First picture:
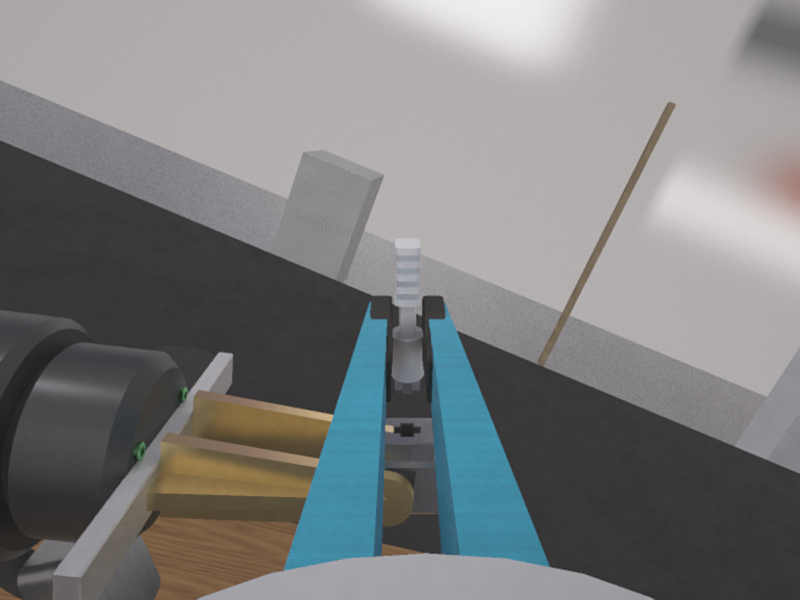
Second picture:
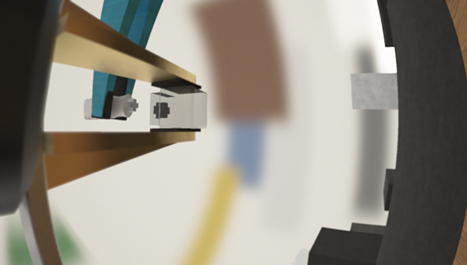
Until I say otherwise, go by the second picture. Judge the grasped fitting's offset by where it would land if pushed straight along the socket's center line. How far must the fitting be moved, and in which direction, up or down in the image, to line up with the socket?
4 mm down
